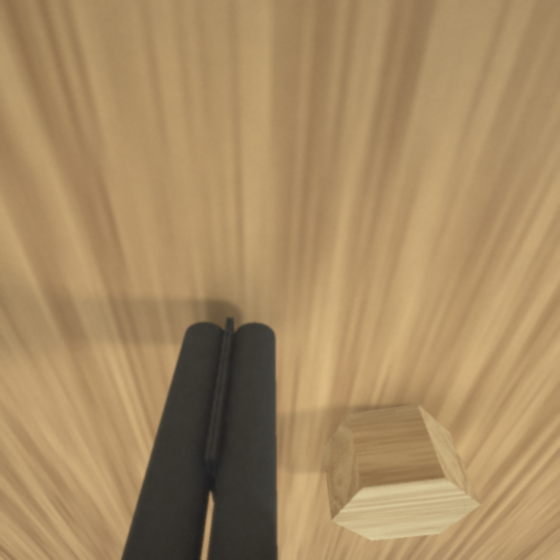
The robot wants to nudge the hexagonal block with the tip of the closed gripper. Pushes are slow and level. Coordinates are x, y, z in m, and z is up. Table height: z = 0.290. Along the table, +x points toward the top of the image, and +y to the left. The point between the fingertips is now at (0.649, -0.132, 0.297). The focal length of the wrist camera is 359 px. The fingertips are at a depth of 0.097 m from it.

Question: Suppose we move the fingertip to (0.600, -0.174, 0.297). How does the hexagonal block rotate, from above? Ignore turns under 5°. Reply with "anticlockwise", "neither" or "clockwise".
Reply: neither

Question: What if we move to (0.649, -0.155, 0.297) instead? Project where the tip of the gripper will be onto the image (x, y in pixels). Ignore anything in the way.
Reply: (318, 339)

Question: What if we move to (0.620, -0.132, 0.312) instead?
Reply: (234, 451)

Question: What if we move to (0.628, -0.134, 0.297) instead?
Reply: (243, 388)
